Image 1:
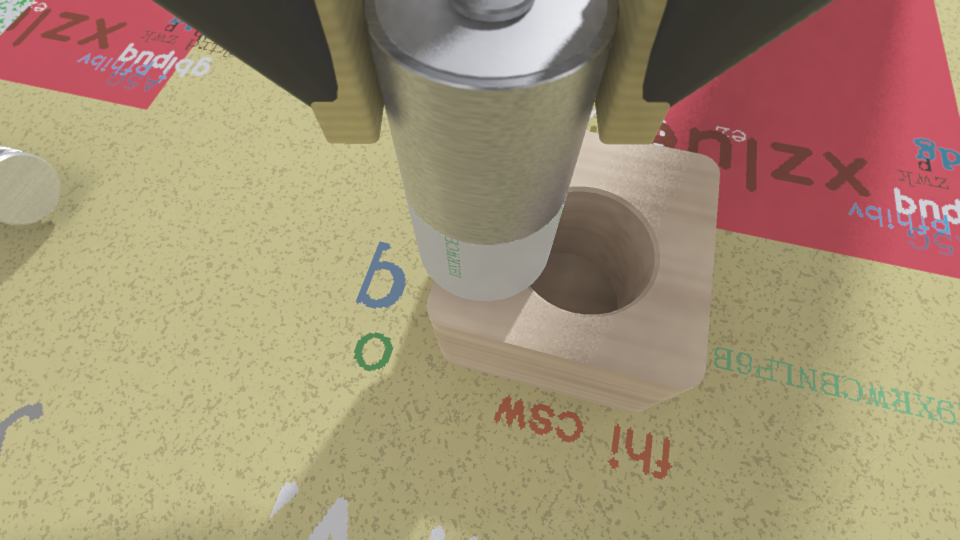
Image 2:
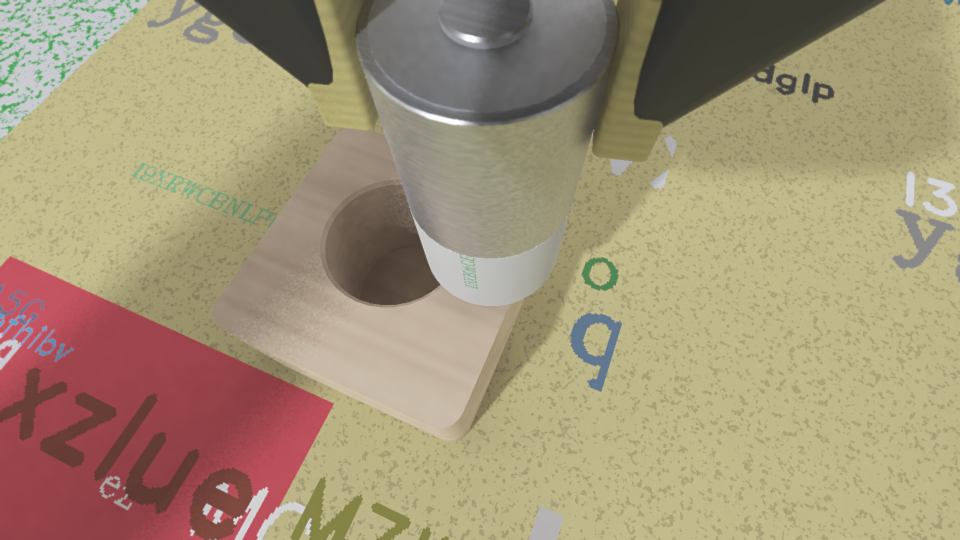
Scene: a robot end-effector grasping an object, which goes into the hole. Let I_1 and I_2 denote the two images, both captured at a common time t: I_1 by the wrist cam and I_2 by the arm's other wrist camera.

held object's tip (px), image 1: (484, 241)
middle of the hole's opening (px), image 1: (585, 247)
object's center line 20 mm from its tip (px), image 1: (486, 178)
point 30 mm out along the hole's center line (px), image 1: (625, 151)
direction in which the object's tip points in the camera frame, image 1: [-0.01, 0.44, 0.90]
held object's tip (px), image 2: (491, 244)
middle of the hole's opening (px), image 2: (392, 239)
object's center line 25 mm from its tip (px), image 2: (489, 169)
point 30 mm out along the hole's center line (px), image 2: (355, 142)
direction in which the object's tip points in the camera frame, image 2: [0.03, 0.39, 0.92]
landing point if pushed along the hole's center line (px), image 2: (491, 251)
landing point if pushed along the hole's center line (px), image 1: (484, 248)
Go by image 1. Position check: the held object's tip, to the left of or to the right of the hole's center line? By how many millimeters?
20.0 mm left
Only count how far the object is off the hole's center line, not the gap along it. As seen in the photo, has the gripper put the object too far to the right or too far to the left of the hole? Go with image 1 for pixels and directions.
It has put it too far to the left.
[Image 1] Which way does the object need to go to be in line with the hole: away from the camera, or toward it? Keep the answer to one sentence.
It needs to go away from the camera.
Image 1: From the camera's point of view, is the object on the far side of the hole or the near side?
The near side
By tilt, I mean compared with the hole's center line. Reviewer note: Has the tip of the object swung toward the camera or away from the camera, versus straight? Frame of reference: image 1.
The tip has swung 2° toward the camera.
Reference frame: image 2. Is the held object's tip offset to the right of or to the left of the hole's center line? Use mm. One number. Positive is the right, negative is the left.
19.4
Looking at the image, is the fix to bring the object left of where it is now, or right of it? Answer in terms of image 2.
The fix is to bring it left.
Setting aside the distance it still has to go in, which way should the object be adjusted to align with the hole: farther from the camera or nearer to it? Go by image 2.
Farther
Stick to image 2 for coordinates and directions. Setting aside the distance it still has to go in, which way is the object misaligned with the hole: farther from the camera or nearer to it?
Nearer
